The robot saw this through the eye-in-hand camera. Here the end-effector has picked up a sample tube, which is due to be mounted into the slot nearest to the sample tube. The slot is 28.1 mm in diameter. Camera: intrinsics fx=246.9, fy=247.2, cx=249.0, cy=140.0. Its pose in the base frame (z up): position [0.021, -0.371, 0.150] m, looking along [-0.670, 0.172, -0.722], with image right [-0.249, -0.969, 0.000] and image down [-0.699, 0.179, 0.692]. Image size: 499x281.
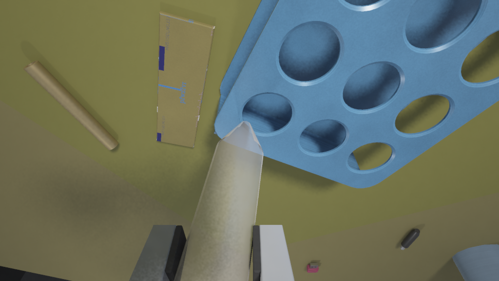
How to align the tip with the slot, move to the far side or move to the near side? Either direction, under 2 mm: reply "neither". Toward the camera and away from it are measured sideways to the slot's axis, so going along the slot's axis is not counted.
near side
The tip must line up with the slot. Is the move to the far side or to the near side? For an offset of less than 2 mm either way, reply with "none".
near side
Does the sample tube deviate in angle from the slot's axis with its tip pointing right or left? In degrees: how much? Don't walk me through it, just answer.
right, 7°
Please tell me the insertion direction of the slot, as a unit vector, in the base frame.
[0.00, 0.00, -1.00]
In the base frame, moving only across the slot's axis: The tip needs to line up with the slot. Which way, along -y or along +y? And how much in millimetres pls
-y, 13.2 mm
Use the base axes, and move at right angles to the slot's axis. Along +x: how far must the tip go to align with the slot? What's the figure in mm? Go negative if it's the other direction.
+2.8
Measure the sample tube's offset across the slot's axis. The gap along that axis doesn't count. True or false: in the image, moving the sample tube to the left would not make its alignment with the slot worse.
False
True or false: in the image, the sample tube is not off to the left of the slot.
False
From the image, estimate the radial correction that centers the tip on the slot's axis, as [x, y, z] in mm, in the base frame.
[2.8, -13.2, 0.0]
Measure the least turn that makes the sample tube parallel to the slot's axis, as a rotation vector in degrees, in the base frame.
[7, -2, 0]
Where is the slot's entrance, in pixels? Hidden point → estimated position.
x=267, y=116
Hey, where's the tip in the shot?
x=245, y=125
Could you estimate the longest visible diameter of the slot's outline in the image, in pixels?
50 px
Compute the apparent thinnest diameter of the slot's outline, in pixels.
40 px
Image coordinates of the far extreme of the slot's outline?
x=267, y=134
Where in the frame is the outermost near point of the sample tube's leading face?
x=245, y=120
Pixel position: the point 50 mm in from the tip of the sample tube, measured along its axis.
x=229, y=200
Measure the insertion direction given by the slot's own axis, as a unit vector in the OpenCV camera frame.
[0.00, -0.69, 0.72]
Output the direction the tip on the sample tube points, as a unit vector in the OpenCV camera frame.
[0.13, -0.69, 0.71]
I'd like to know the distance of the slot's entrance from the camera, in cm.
13.8 cm
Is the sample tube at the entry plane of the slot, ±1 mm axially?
yes
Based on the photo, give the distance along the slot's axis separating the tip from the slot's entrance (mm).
0.5 mm
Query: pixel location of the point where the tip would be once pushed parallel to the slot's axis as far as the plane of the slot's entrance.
x=245, y=124
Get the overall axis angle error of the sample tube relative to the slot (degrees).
7°
